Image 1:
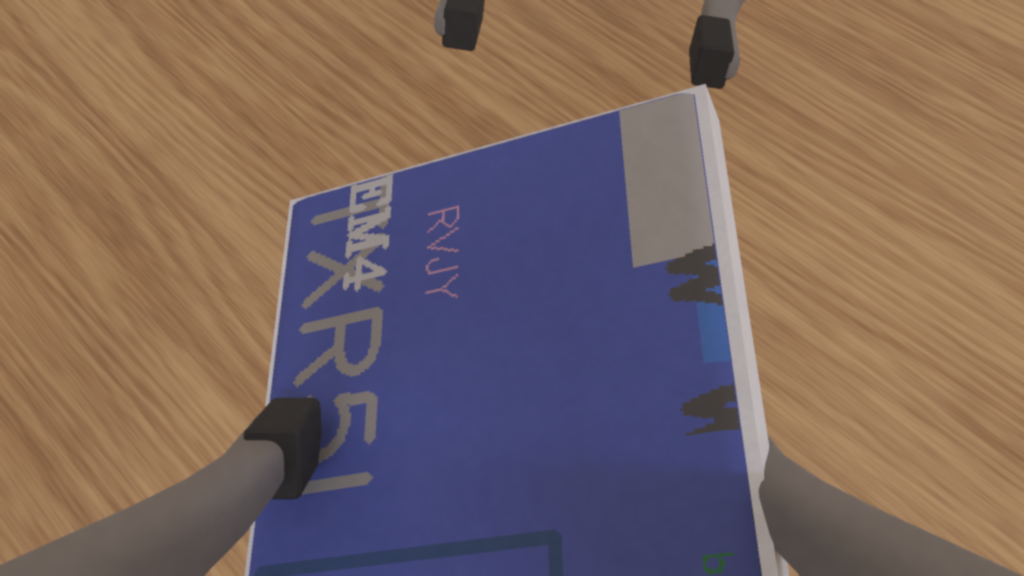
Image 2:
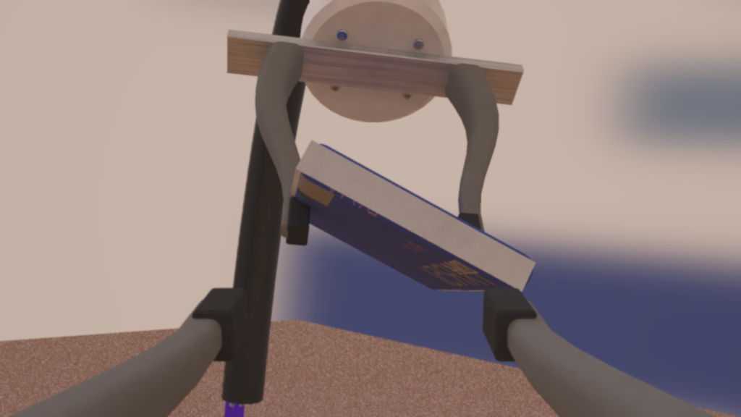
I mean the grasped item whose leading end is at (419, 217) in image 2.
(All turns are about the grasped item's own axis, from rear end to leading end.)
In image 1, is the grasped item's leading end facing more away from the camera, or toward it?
Away
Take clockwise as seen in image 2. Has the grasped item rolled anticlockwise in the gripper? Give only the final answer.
No
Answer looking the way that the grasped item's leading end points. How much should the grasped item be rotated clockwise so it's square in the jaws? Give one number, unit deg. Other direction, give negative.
23
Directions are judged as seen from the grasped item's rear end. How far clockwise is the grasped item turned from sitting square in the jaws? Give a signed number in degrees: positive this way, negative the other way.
-23
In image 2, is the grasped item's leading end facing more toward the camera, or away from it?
Toward
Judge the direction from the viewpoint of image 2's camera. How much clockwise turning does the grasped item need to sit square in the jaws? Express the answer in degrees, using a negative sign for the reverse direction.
-23
